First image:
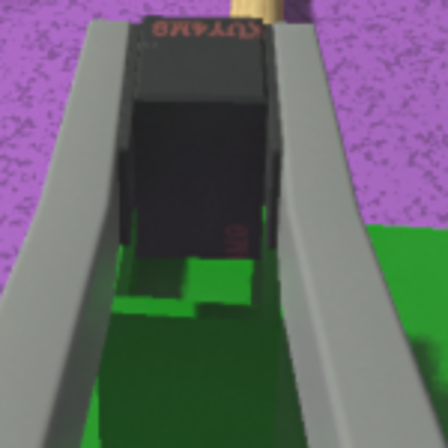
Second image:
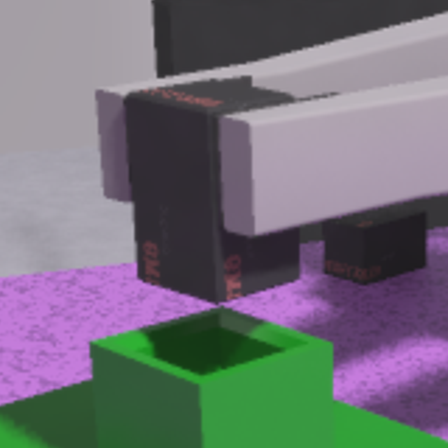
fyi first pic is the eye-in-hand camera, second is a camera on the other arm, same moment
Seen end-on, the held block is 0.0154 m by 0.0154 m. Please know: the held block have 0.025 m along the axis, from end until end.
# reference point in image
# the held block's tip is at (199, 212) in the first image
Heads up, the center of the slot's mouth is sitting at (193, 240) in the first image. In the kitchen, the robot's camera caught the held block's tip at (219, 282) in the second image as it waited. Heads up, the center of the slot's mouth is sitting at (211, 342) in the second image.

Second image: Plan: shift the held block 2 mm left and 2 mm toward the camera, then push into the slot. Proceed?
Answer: Not yet. Twist the held block 3 deg clockwise, as seen from its top. Then make that move, and slide it straight in.
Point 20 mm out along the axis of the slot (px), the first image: (195, 124)
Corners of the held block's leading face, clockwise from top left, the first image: (147, 169), (252, 171), (256, 259), (140, 257)
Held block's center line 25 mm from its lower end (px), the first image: (201, 56)
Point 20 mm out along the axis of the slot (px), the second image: (204, 198)
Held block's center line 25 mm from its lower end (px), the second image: (210, 96)
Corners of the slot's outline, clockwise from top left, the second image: (127, 341), (219, 316), (295, 342), (203, 370)
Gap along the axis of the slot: 8 mm
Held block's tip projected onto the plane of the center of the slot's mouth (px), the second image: (222, 336)
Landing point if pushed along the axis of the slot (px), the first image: (198, 257)
